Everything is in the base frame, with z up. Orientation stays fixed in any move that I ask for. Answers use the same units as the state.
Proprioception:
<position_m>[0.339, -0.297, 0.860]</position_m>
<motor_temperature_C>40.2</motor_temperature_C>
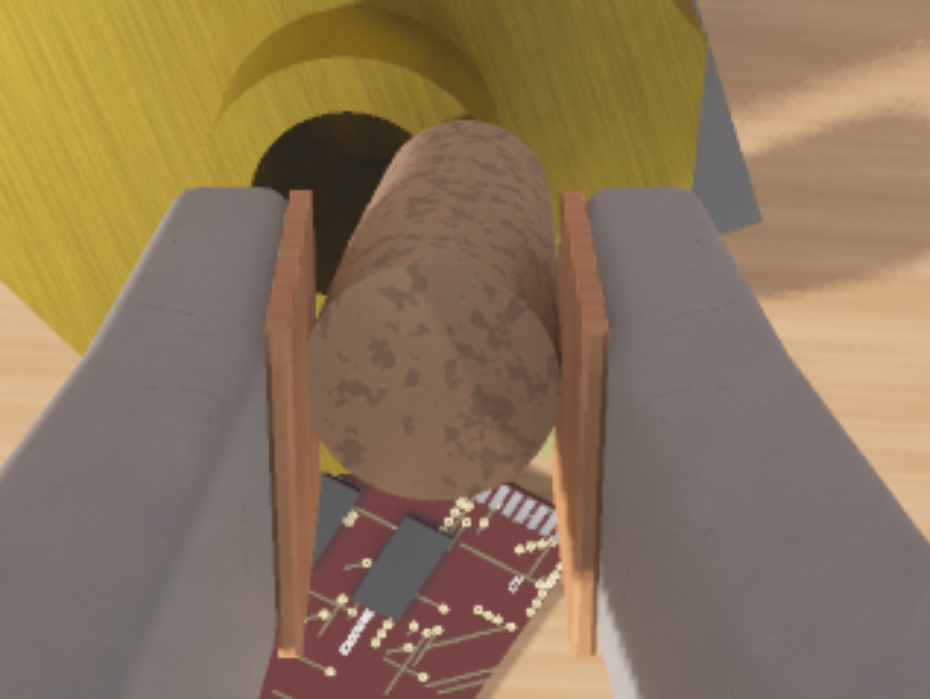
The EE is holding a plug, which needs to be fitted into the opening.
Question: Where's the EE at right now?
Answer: [0.339, -0.297, 0.860]
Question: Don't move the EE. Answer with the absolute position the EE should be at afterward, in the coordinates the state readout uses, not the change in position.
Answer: [0.339, -0.297, 0.860]
